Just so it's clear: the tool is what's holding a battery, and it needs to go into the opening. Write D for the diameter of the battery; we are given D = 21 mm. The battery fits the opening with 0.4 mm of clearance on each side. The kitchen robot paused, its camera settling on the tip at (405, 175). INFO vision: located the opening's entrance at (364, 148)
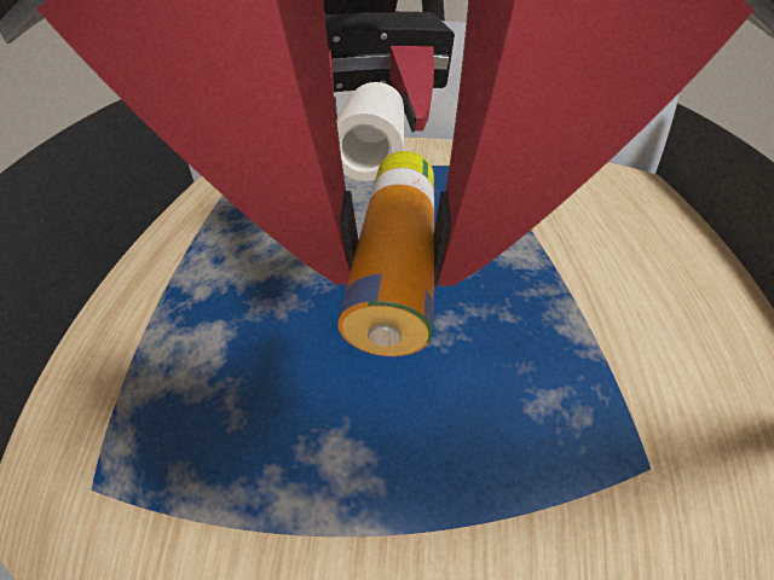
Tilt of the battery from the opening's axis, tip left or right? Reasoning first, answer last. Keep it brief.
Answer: Tip at (405, 175)
50 mm back along its center line: (393, 268)
If it were straight, that would be at (404, 268)
The difference has a component of 10.8 px left
At about 3.87 px/mm, that's 10.8 / 3.87 = 2.8 mm
Its tail end leans asin(2.8 / 50) = 3° that way, so its tip points right
Final answer: right
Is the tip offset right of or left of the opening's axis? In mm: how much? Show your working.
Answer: Tip at (405, 175), opening at (364, 148)
Gap along the axis ≈ 28.7 mm
Pushed straight in, it lands at (405, 146)
Its miss has a component of 40.0 px right
Scale that way ≈ 2.24 px/mm
Offset = 40.0 / 2.24 = 17.9 mm
Final answer: 17.9 mm right
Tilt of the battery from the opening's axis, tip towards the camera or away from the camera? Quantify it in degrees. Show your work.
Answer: If it were straight, the battery would be seen about 28° from end-on
It's seen about 29° from end-on
Its tail end leans 29 - 28 = 1° away from the camera, so its tip points towards the camera
Final answer: 1° towards
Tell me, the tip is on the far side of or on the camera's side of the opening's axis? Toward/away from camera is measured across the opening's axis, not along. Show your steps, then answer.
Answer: Tip at (405, 175), opening at (364, 148)
Gap along the axis ≈ 28.7 mm
Pushed straight in, it lands at (405, 146)
Its miss has a component of 7.9 px towards the camera
Scale that way ≈ 1.99 px/mm
Offset = 7.9 / 1.99 = 4.0 mm
Final answer: camera's side
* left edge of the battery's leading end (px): (377, 171)
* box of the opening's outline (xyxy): [341, 126, 388, 169]
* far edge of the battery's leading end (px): (401, 198)
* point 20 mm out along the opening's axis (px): (359, 168)
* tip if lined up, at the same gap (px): (357, 178)
